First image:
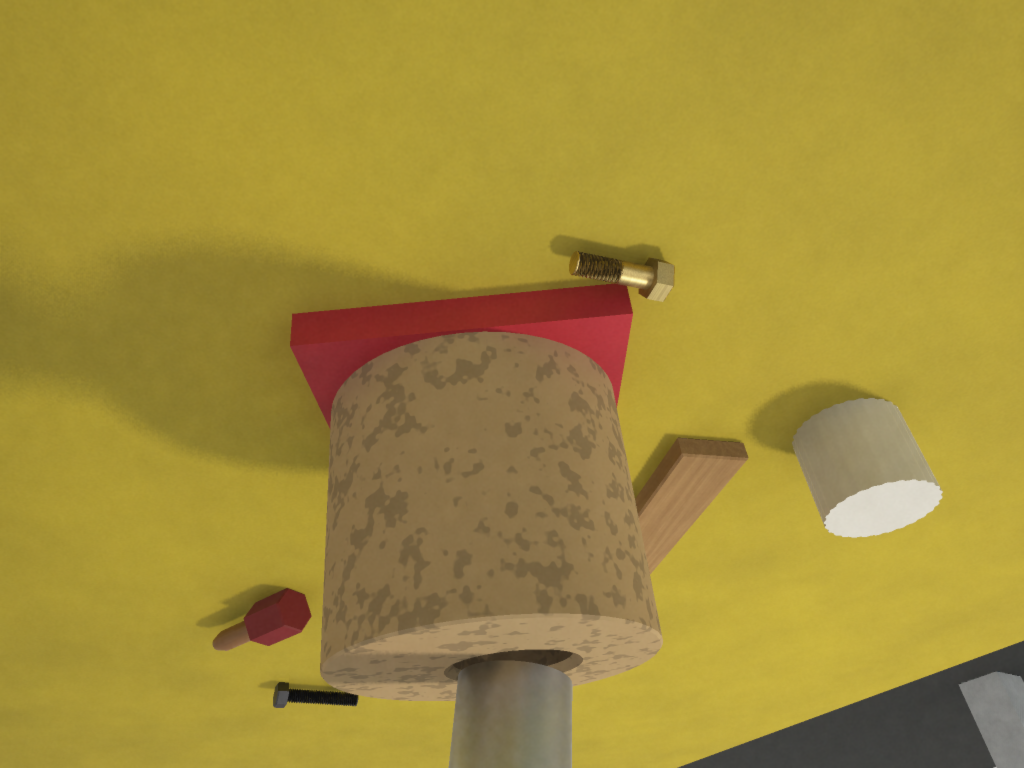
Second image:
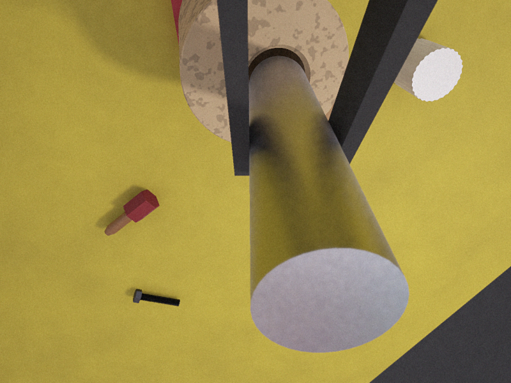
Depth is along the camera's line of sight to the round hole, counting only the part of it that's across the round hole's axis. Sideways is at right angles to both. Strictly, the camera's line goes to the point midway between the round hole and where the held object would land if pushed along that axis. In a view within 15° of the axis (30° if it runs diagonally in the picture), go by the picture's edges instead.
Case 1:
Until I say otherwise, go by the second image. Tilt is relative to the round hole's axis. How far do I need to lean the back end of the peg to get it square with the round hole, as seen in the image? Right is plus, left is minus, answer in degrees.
4°
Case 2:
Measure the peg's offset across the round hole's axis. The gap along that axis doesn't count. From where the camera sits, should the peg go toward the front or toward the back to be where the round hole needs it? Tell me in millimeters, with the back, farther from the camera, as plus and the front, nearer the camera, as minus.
-1.1 mm
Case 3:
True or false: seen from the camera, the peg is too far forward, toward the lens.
False
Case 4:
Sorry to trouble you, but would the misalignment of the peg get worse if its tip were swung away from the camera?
Yes
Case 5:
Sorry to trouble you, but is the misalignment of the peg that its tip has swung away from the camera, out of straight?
Yes
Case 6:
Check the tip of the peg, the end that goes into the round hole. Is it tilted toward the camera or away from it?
Away from it
